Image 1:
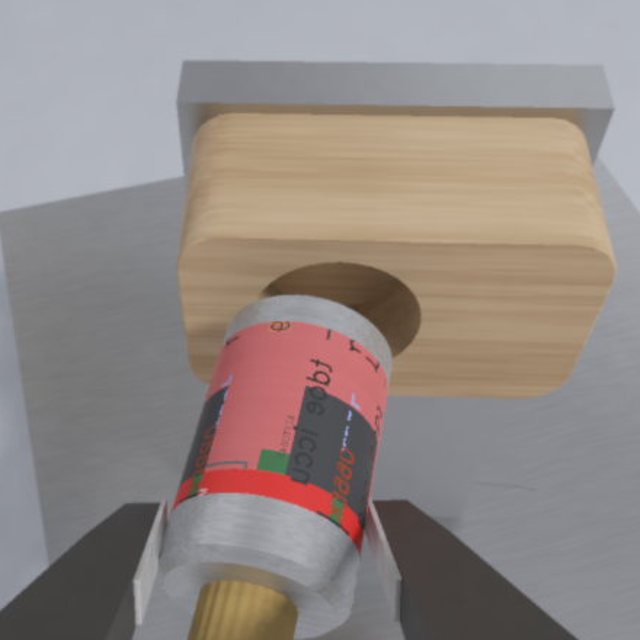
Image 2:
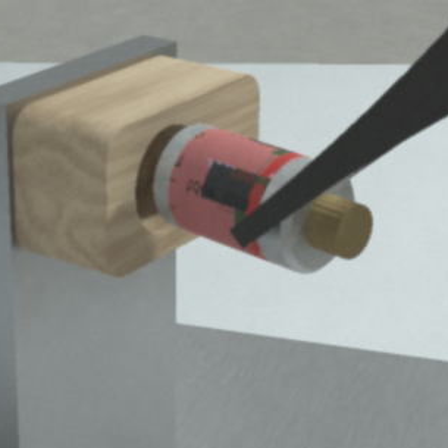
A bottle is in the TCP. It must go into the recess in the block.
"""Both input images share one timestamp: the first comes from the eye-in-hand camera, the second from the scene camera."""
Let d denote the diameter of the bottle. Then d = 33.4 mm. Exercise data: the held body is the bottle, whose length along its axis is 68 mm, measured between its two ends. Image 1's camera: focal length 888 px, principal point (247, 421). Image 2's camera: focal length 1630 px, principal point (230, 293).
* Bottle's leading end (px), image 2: (187, 174)
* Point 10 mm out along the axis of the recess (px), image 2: (194, 185)
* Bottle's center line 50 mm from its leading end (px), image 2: (308, 216)
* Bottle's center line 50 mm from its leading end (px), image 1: (256, 572)
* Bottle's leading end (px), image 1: (309, 345)
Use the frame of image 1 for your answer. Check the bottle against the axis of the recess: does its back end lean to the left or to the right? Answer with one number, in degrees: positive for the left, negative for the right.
9
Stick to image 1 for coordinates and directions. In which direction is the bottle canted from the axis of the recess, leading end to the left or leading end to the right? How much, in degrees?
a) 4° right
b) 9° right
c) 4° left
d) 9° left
b
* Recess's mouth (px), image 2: (168, 178)
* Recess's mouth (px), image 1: (335, 322)
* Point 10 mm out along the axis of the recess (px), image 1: (335, 359)
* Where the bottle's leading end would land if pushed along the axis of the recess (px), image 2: (158, 167)
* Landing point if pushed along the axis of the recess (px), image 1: (310, 303)
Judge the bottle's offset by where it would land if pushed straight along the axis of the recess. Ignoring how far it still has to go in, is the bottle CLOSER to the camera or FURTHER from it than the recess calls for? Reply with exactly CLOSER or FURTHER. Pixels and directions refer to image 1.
CLOSER
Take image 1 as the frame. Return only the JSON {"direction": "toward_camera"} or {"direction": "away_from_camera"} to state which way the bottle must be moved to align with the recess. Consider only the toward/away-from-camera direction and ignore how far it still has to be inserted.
{"direction": "away_from_camera"}
